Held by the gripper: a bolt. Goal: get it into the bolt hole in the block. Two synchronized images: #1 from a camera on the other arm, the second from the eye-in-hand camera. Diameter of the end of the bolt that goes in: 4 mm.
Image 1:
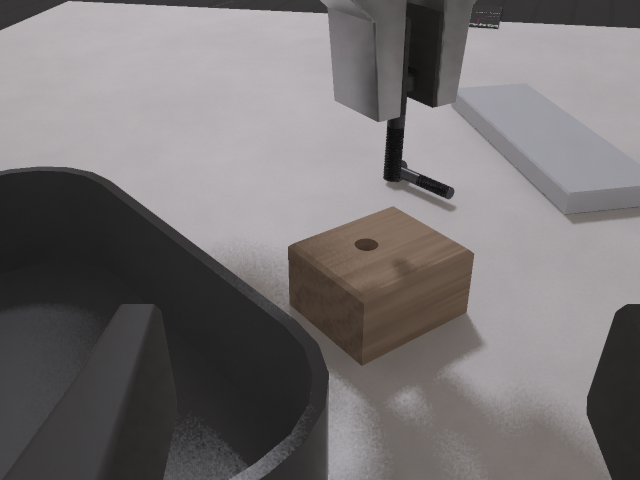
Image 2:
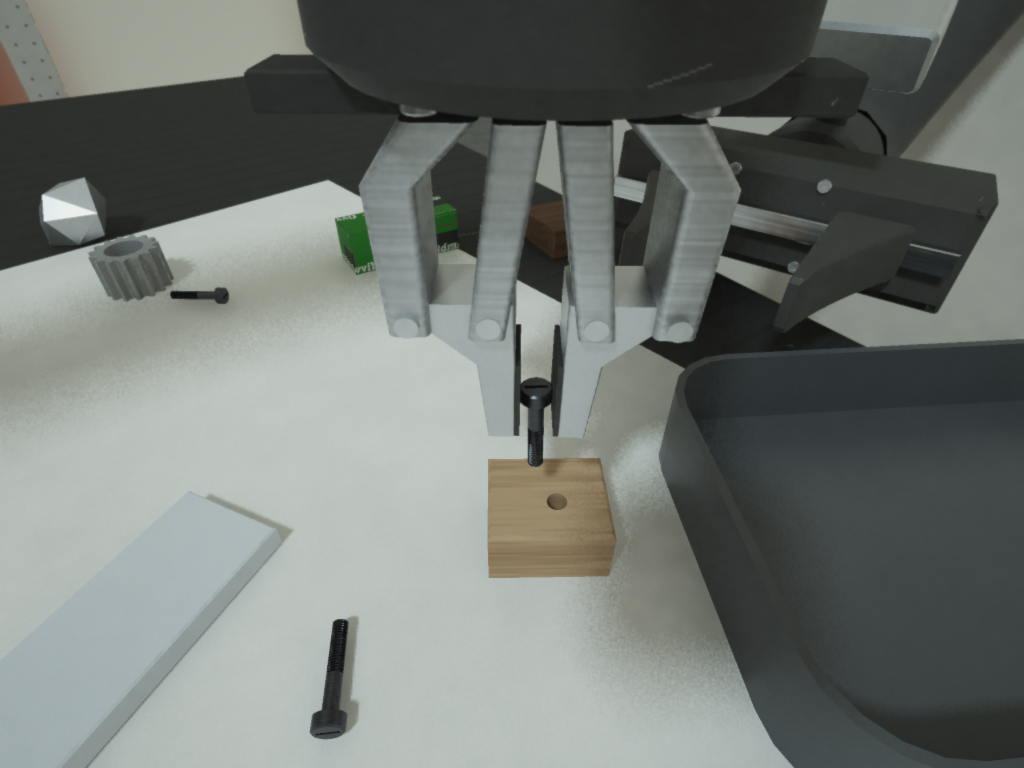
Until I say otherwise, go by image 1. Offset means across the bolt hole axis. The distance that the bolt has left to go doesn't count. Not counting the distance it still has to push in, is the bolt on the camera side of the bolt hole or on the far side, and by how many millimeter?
On the far side, 3.9 mm.
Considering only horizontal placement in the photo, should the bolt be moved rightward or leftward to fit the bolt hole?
It should be moved leftward.
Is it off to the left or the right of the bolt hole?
right
